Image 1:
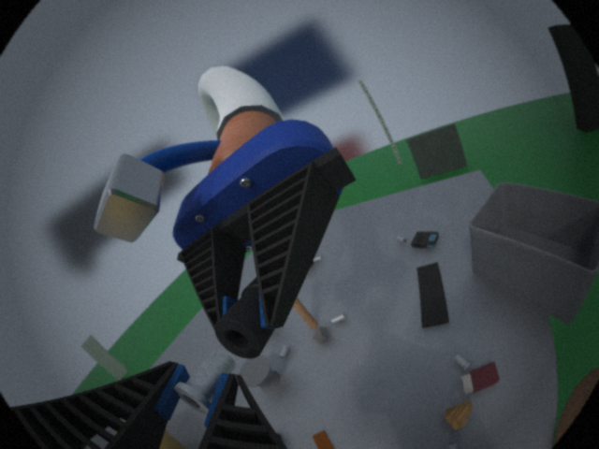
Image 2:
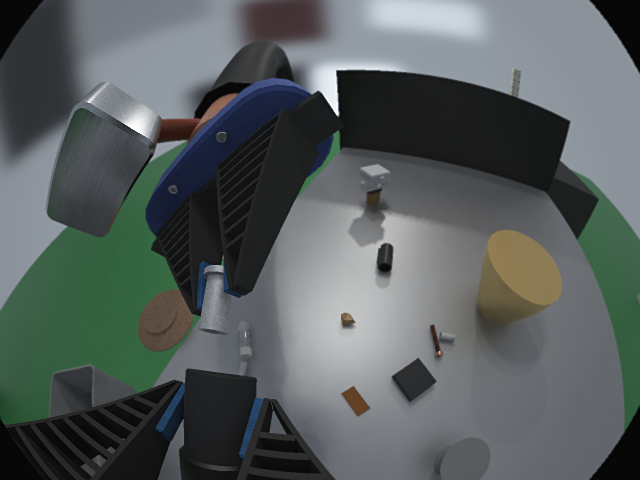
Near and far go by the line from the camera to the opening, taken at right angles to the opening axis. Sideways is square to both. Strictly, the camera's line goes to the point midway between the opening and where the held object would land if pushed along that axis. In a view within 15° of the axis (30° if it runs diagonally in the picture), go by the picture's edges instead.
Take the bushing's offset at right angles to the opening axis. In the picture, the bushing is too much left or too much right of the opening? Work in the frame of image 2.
Too much left

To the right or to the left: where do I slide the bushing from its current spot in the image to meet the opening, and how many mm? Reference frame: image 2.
To the right, 3 mm
